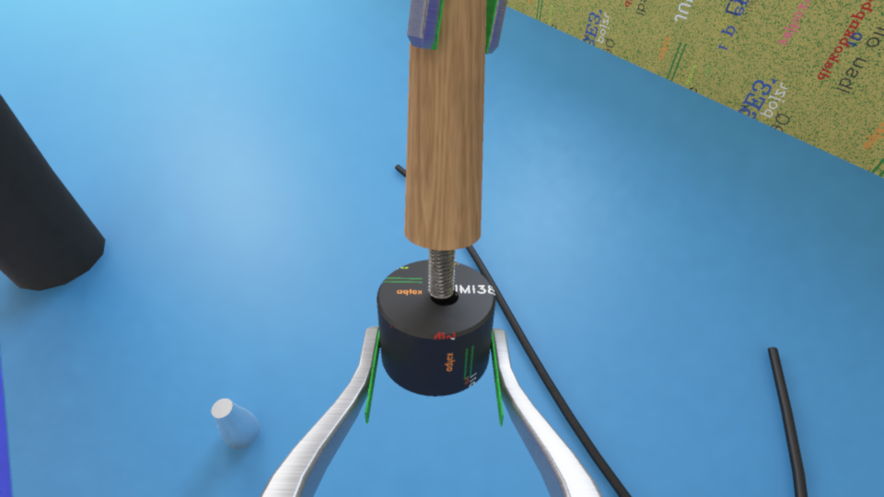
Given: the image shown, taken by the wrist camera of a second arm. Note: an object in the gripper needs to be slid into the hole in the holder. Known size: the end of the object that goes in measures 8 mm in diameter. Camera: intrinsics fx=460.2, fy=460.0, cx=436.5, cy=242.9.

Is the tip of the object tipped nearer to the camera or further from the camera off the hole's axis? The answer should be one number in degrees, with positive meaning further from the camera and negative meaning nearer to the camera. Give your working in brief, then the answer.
If it were straight, the object would be seen about 49° from end-on
It's seen about 56° from end-on
Its rear end leans 56 - 49 = 7° further from the camera, so its tip points nearer to the camera
Final answer: -7
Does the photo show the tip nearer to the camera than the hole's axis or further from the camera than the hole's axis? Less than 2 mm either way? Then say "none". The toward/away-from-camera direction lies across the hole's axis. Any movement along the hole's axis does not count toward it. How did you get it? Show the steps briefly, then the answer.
Tip at (441,291), hole at (444,296)
Gap along the axis ≈ 1.0 mm
Pushed straight in, it lands at (441,294)
Its miss has a component of 1.9 px further from the camera
Scale that way ≈ 2.14 px/mm
Offset = 1.9 / 2.14 = 0.9 mm
Final answer: none
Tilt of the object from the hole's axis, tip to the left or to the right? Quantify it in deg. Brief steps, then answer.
Tip at (441,291)
50 mm back along its center line: (445,130)
If it were straight, that would be at (444,138)
The difference has a component of 0.1 px to the right
At about 3.96 px/mm, that's 0.1 / 3.96 = 0.0 mm
Its rear end leans asin(0.0 / 50) = 0° that way
Final answer: 0°
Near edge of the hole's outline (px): (444,306)
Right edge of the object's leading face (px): (453,292)
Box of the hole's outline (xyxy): [430, 287, 458, 305]
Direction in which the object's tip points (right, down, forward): [-0.02, 0.88, 0.47]
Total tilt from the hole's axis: 6°
